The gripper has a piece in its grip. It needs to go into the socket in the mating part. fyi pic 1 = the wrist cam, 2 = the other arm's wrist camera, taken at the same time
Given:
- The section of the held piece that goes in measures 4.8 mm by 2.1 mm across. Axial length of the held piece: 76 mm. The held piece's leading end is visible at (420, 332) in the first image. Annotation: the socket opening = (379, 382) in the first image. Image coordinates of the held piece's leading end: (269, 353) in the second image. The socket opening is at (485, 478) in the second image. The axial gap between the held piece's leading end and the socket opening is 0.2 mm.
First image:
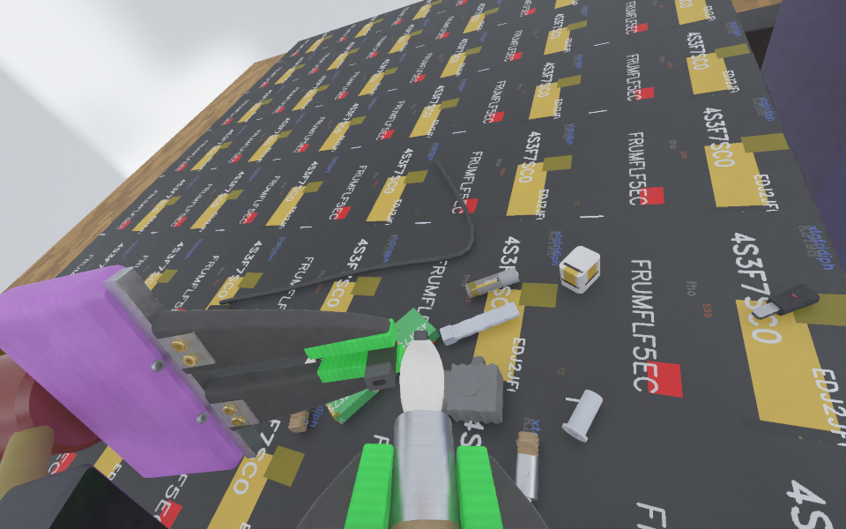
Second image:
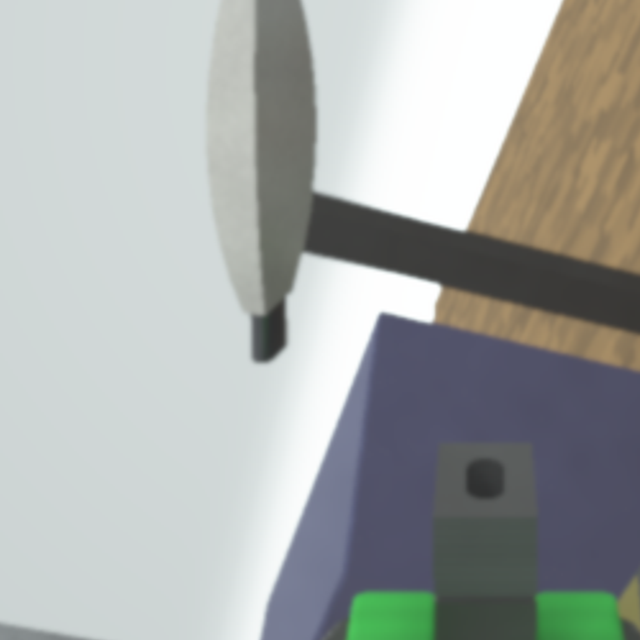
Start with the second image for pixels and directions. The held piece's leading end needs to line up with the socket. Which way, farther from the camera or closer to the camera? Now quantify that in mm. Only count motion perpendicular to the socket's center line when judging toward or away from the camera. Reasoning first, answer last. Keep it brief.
The second image: tip at (269, 353), socket at (485, 478)
The first image: tip at (420, 332), socket at (379, 382)
Let g be the gap along the axis, d the offset away from the second image's camera, and s the offset to the right in the second image
s ≈ -17.0 mm
In the second image it looks 10.6 mm out along the axis: 0.86 g + 0.5 d + 0.06 s = 10.6
In the first image it looks 12.1 mm across the axis (right is positive): 0.88 d + 0.48 s = 12.1
Solving: g = 0.1 mm, d = 23.0 mm
So: closer, 23.0 mm
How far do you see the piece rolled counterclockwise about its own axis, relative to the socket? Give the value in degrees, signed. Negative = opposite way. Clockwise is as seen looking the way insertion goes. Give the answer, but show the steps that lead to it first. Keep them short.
Across its tip, its midline runs from (259, 351) to (280, 354)
Matched to the socket, that would run from (258, 353) to (281, 353)
So it's rolled about 15° clockwise
So: -15
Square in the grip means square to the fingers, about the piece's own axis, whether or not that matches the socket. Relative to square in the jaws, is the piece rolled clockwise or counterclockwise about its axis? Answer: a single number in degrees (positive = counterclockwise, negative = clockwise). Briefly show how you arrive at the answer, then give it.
Across its tip, its midline runs from (259, 351) to (280, 354)
Square in the fingers, that would run from (259, 351) to (280, 354)
So it's rolled about 0°
So: 0
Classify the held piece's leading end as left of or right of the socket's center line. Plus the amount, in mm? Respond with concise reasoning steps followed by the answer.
Tip at (269, 353), socket at (485, 478)
Gap along the axis ≈ 0.2 mm
Pushed straight in, it lands at (269, 354)
Its miss has a component of 210.4 px left
Scale that way ≈ 12.4 px/mm
Offset = 210.4 / 12.4 = 17.0 mm
So: left, 17.0 mm
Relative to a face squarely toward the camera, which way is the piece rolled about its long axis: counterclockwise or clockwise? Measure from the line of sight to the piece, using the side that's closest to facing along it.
clockwise
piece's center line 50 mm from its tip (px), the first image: (424, 481)
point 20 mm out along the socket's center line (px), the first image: (374, 430)
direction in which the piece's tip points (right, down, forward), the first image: [-0.02, -0.52, 0.85]
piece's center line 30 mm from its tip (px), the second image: (262, 24)
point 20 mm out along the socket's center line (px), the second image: (485, 209)
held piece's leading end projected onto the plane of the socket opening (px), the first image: (420, 332)
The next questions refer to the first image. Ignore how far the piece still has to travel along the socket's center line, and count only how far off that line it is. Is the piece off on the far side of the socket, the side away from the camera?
No
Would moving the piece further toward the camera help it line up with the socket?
No
